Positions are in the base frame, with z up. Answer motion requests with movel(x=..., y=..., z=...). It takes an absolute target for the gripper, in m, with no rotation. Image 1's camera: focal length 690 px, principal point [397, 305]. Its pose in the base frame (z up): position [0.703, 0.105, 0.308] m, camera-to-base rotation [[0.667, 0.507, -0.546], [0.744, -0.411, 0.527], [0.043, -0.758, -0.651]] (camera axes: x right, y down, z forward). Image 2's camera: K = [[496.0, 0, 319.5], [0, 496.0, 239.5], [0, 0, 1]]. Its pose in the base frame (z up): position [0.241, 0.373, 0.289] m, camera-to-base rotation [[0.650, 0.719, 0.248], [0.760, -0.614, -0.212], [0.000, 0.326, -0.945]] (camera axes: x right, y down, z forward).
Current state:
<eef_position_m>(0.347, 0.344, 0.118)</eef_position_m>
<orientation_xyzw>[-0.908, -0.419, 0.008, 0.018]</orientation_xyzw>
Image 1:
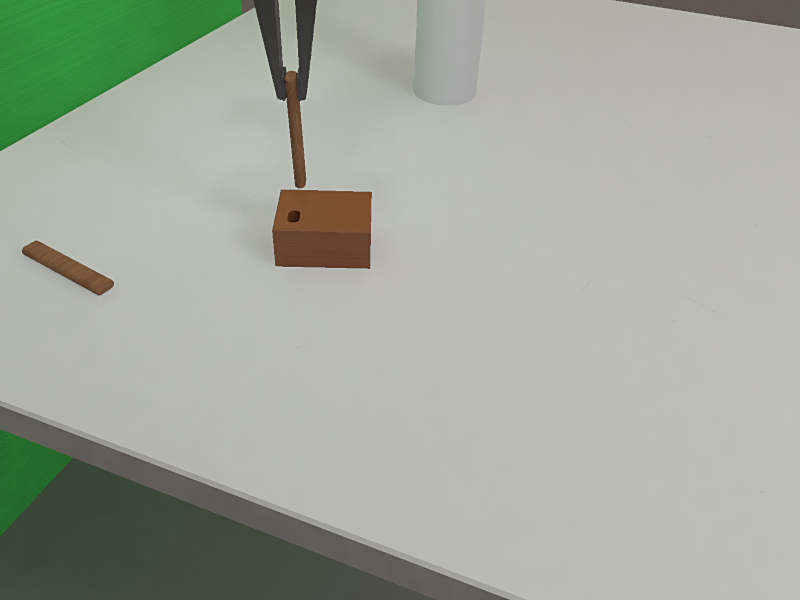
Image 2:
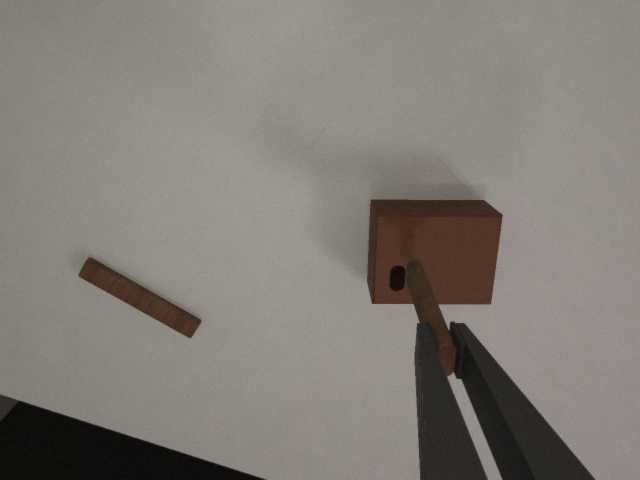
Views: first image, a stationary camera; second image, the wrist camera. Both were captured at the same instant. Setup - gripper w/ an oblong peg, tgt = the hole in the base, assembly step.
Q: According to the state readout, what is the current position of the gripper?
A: (0.347, 0.344, 0.118)
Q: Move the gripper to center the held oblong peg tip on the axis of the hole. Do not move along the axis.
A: movel(x=0.354, y=0.332, z=0.118)
